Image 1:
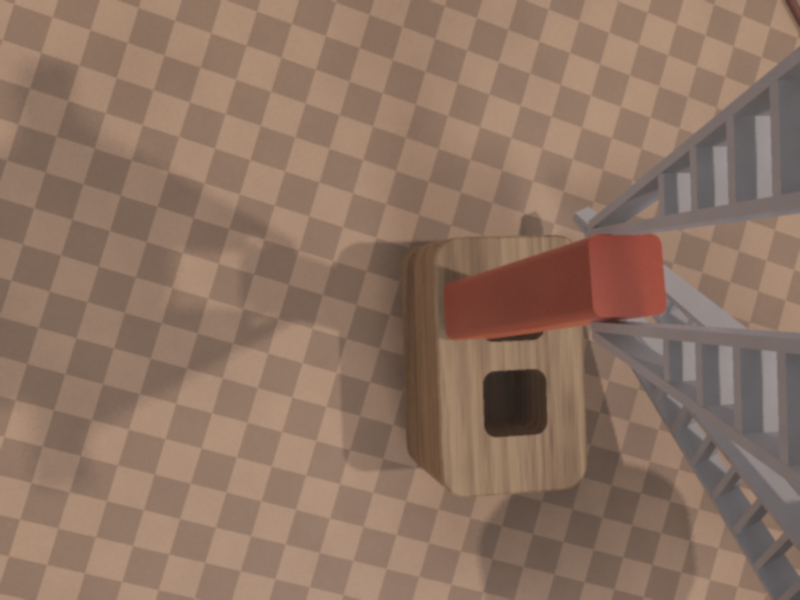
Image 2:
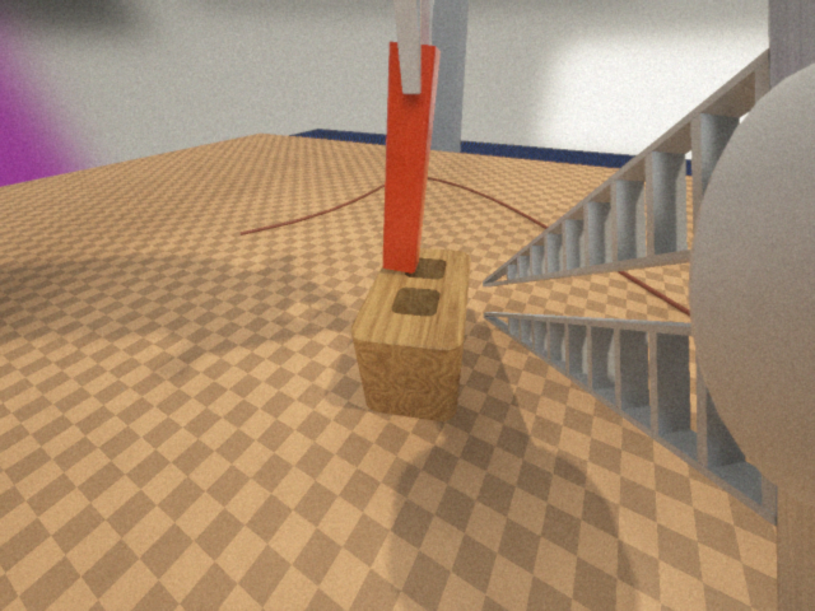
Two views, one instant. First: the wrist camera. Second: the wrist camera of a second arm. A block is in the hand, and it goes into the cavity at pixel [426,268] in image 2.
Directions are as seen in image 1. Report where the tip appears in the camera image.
(471, 311)

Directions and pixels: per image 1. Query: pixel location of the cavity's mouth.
(512, 307)

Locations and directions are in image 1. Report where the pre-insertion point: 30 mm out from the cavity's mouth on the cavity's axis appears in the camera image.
(553, 310)

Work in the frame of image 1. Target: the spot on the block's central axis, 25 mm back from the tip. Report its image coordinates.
(509, 302)

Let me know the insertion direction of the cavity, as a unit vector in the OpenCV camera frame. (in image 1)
[-0.20, -0.01, 0.98]

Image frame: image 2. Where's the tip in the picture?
(401, 263)

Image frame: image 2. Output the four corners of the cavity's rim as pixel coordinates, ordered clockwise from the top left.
(411, 257), (447, 259), (443, 280), (403, 276)

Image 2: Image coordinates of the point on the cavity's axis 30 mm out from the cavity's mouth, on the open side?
(425, 204)

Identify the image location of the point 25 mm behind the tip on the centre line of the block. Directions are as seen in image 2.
(404, 210)

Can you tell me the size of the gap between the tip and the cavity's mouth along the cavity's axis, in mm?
1.5

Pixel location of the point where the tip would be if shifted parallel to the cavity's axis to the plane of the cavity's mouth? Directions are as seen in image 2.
(401, 266)

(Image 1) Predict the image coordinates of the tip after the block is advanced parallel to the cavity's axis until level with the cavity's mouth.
(470, 310)

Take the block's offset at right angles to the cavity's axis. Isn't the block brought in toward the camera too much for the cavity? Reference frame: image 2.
No

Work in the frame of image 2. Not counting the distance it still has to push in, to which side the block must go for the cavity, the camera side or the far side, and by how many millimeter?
To the camera side, 2.0 mm.

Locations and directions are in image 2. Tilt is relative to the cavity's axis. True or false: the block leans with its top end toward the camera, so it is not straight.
False

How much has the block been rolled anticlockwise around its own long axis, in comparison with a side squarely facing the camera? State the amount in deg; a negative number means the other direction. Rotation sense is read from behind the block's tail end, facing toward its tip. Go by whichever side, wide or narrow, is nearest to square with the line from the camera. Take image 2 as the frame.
-11

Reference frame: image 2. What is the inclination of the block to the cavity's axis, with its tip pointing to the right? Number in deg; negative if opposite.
-7

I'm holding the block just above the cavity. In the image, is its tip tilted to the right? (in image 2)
No
